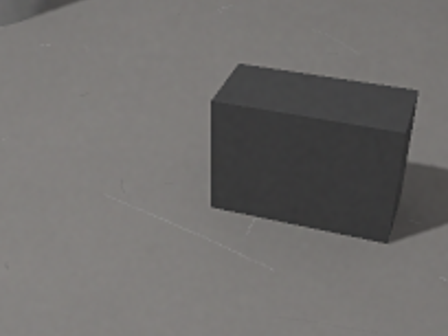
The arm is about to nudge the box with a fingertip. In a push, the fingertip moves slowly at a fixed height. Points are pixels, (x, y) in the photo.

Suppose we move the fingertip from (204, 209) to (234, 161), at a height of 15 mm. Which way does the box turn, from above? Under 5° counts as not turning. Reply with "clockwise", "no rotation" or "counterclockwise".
clockwise
